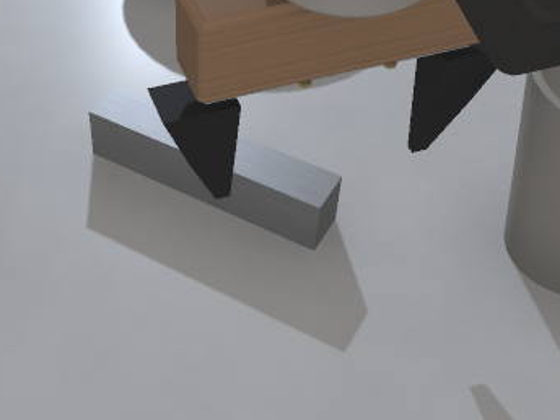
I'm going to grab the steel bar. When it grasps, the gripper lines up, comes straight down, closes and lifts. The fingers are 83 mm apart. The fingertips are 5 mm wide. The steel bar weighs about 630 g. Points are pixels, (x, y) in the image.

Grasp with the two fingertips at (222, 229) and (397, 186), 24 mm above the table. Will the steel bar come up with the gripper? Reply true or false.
false
